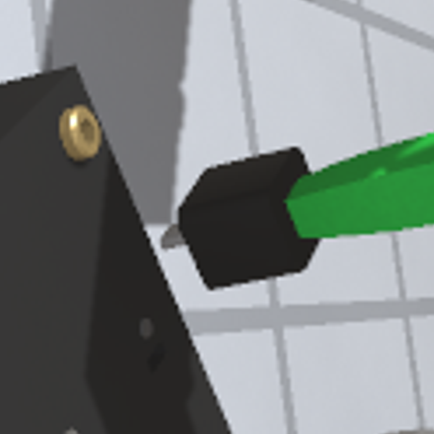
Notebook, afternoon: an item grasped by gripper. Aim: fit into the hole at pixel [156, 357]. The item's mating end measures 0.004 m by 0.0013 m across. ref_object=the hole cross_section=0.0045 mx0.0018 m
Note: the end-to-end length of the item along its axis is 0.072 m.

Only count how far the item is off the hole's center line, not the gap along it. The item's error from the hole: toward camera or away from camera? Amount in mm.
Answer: Toward camera, 2.1 mm.

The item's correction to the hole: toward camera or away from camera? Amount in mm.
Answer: Away from camera, 2.1 mm.

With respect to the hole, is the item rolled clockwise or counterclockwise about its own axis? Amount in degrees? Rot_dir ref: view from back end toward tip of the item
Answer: Can't tell exactly from this view: probably between 9.0° clockwise and 34.0° counterclockwise. A closer look or another angle would help.

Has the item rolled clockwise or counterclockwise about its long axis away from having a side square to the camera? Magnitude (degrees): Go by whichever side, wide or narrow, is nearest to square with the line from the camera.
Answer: Unclear from this view: somewhere between 13.0° counterclockwise and 56.0° counterclockwise. A closer look or another angle would help.

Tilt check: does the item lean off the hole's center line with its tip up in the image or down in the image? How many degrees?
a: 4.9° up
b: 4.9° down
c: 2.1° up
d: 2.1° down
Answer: d

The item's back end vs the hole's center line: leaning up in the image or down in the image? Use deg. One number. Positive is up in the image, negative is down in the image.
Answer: 2.1

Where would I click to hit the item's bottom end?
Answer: (167, 237)

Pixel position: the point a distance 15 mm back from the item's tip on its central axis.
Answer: (295, 208)

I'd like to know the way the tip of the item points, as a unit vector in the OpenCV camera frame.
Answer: [-0.88, 0.22, 0.42]

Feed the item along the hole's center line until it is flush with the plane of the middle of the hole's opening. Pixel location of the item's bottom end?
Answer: (129, 244)
